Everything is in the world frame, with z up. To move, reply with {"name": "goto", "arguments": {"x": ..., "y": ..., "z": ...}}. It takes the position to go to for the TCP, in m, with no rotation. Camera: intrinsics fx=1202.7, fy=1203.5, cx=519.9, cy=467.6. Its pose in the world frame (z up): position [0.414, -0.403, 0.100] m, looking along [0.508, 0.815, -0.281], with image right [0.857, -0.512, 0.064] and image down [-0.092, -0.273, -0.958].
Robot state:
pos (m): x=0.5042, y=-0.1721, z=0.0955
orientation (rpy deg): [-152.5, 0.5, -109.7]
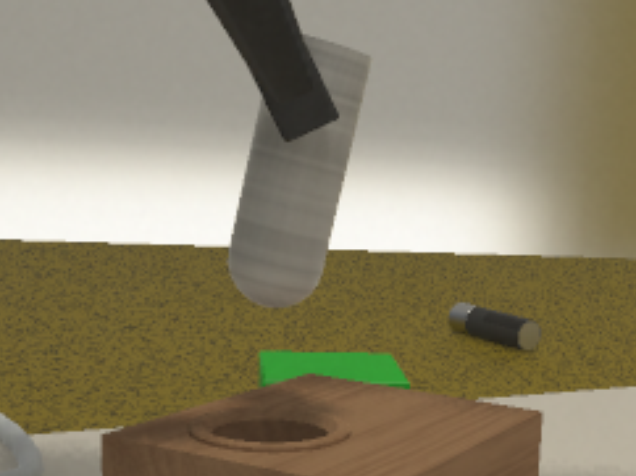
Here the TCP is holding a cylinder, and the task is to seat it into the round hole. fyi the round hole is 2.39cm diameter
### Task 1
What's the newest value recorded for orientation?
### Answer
[-152.5, 0.5, -109.7]
